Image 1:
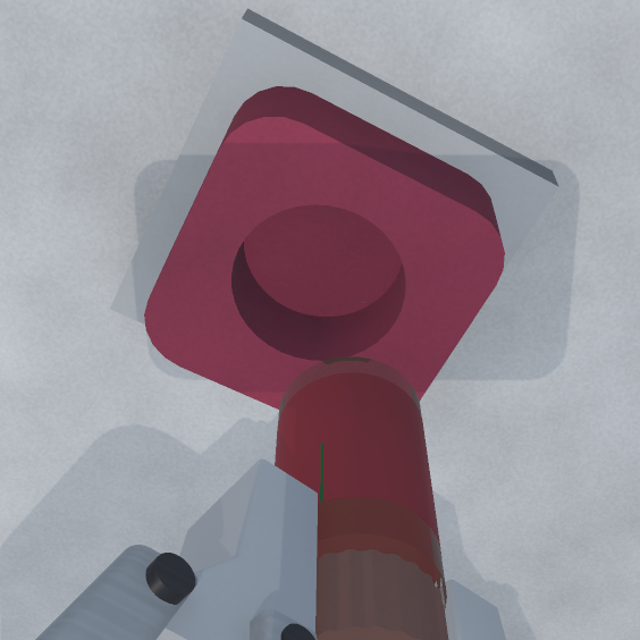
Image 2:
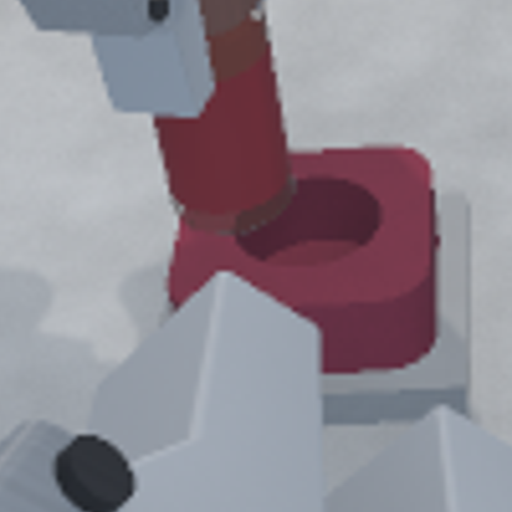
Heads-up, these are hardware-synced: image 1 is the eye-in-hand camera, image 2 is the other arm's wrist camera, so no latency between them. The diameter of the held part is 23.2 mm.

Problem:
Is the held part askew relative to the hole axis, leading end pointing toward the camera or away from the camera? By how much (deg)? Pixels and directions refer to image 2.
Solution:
Away, 3°
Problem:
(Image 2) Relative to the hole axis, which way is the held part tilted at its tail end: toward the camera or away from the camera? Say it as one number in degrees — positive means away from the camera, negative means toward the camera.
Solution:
-3
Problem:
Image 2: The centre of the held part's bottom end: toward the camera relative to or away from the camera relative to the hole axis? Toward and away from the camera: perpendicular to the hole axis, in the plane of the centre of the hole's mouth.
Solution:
Toward
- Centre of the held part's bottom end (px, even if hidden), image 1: [349, 409]
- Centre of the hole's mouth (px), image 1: [318, 286]
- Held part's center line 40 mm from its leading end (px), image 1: [356, 589]
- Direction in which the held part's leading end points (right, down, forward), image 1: [-0.05, -0.50, 0.86]
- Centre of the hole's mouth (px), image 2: [307, 220]
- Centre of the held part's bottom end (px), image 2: [234, 201]
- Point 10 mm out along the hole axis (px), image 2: [301, 179]
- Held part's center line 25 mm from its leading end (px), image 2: [213, 94]
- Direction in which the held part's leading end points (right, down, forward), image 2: [0.11, 0.84, 0.53]
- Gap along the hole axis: 14.4 mm
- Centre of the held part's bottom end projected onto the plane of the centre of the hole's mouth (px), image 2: [246, 261]
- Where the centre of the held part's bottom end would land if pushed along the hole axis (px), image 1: [352, 364]
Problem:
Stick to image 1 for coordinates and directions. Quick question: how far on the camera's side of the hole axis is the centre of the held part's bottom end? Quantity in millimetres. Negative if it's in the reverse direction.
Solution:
-14.8
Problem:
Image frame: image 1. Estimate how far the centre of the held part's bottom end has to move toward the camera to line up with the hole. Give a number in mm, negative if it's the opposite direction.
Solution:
14.8
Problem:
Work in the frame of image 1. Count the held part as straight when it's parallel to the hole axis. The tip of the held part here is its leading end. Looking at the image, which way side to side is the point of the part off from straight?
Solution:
Left
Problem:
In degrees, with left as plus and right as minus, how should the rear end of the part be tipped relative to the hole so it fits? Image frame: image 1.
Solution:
+3°
